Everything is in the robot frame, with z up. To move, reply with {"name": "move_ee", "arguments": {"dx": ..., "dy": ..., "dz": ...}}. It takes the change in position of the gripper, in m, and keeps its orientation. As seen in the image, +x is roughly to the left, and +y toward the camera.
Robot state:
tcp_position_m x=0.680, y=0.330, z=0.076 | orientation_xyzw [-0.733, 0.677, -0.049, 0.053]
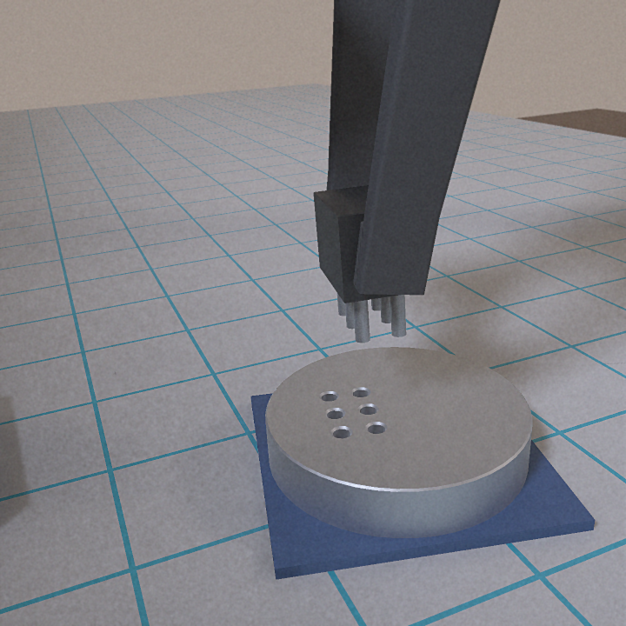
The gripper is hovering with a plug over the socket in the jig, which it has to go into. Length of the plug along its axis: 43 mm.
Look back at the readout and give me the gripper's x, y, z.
x=0.680, y=0.330, z=0.076
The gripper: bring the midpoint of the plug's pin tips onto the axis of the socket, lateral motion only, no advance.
{"name": "move_ee", "arguments": {"dx": 0.007, "dy": 0.001, "dz": 0.000}}
